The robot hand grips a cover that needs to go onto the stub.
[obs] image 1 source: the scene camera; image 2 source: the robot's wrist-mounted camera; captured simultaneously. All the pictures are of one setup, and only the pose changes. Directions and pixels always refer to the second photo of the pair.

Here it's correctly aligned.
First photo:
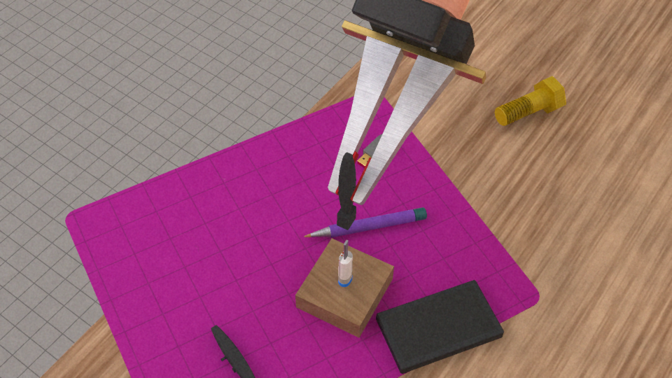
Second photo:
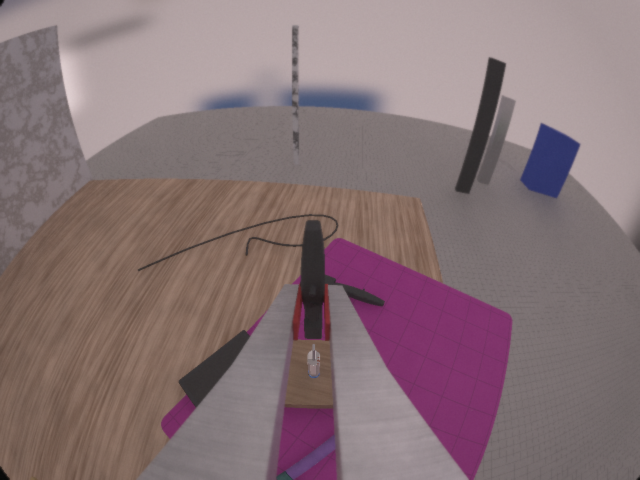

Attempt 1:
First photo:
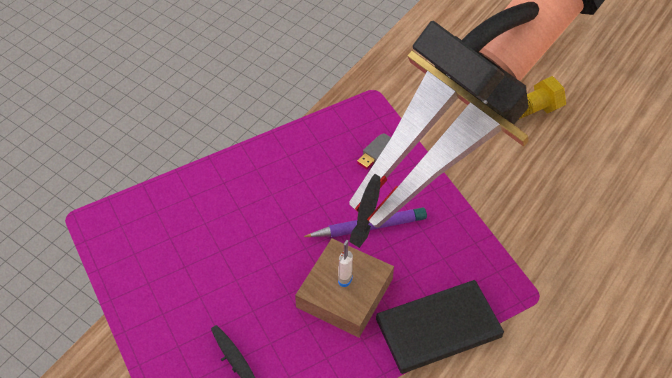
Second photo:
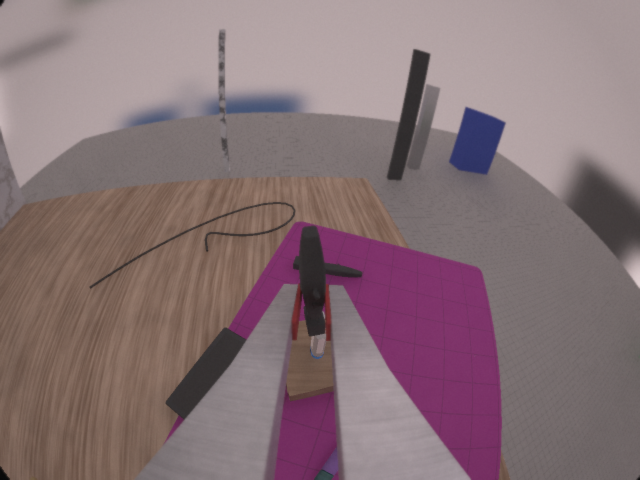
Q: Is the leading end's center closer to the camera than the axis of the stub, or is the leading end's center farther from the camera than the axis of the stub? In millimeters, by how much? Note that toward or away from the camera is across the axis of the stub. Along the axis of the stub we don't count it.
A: 9.0 mm closer
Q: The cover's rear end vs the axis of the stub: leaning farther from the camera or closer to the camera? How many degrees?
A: 7° closer
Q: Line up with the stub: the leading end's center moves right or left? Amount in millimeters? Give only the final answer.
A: 4.1 mm right
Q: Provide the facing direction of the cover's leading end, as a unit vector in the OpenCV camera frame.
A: [-0.01, 0.70, 0.72]
